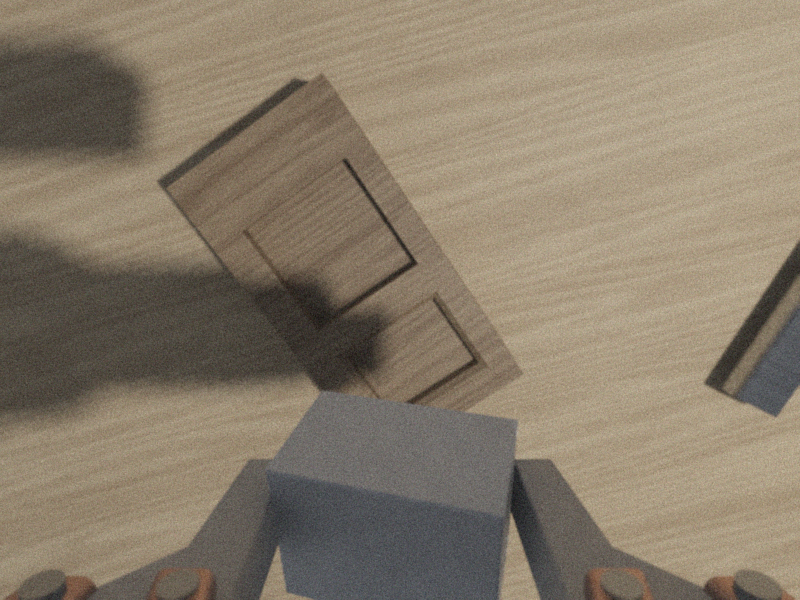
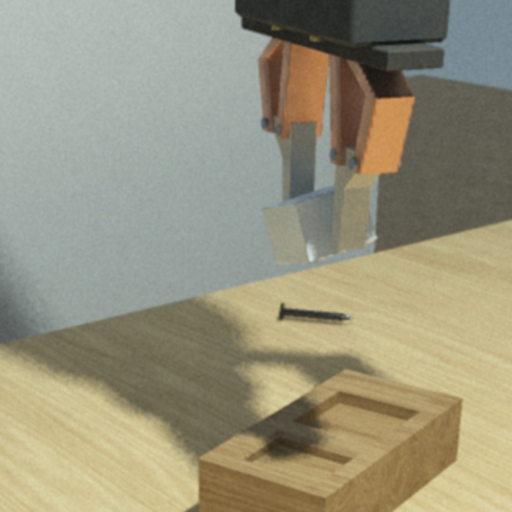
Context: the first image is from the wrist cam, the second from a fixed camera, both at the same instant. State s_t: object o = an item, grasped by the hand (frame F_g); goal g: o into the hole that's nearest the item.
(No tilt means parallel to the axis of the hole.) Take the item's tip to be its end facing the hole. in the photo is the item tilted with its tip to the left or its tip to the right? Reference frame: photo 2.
right
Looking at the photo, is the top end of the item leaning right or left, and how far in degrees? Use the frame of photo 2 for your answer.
Left, 17.3°
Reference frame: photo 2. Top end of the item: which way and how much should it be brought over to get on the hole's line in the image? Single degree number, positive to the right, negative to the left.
17.3°
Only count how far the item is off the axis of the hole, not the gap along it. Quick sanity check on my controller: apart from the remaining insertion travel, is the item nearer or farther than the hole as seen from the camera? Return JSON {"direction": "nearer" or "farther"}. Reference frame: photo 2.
{"direction": "farther"}
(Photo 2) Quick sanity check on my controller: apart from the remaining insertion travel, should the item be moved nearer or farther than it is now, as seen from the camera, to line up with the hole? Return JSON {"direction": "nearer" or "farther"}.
{"direction": "nearer"}
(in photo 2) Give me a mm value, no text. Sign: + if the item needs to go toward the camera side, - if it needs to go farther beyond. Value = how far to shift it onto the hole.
6.1
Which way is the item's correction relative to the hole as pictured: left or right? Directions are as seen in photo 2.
Left
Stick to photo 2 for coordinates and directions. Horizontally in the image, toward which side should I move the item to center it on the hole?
The left.
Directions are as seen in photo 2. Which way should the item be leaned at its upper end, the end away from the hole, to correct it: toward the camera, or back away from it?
Toward the camera
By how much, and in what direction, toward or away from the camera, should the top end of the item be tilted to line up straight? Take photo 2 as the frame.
11.0° toward the camera
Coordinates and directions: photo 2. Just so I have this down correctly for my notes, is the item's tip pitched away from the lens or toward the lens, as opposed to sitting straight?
Toward
